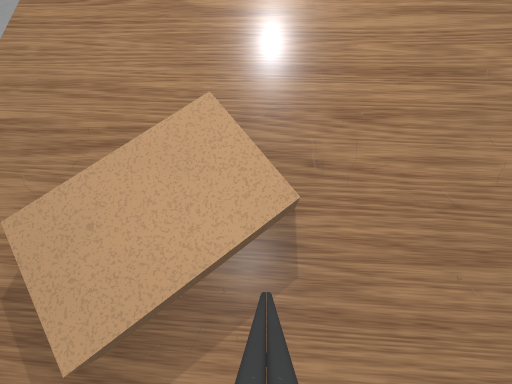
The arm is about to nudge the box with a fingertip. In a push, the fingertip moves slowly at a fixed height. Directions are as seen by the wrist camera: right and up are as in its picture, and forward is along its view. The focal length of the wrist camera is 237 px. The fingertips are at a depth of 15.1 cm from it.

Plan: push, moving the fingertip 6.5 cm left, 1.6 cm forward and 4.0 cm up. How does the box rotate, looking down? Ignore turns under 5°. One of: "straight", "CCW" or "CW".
straight
